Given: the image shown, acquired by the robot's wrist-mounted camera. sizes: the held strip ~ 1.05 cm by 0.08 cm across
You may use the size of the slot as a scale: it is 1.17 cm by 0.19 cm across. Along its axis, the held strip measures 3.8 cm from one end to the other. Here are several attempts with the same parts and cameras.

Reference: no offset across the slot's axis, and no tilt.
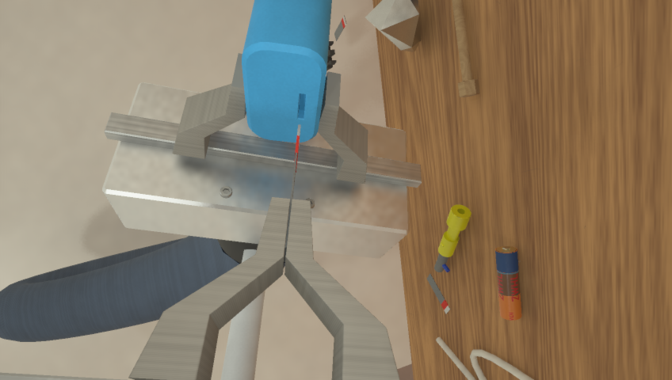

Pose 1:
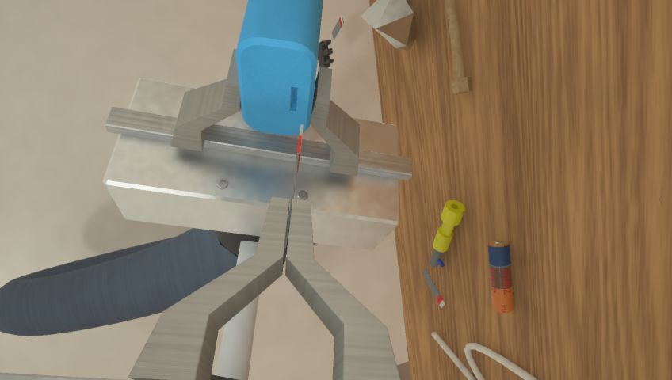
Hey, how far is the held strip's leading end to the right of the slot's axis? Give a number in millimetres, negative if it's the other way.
3.5
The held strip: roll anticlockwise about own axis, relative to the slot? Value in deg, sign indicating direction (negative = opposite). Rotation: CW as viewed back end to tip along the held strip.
0
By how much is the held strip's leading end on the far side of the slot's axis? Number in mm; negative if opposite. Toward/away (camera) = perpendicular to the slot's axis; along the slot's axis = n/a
-4.1
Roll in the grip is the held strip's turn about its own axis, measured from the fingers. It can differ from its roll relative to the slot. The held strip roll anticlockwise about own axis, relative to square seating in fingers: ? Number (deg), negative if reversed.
0
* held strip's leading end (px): (301, 135)
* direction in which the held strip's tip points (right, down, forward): [0.07, -0.87, 0.49]
